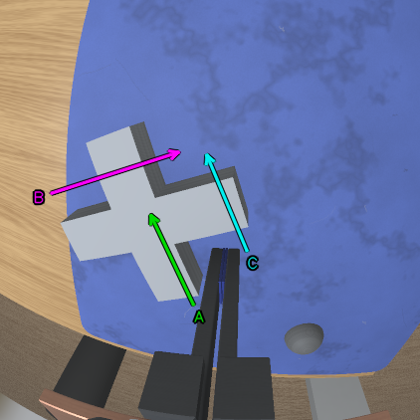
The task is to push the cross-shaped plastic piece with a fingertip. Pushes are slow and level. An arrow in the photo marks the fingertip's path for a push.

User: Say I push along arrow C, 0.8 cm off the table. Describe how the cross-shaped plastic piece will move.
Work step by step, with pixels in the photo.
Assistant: The push goes from (246, 250) to (206, 155).
In the photo, it goes mostly up.
The center of mass is at (148, 218).
The push's line passes right of the center of mass.
Pushing up, right of the center of mass, turns it counterclockwise.
Answer: It slides, and turns counterclockwise by about 40° (seen from above).
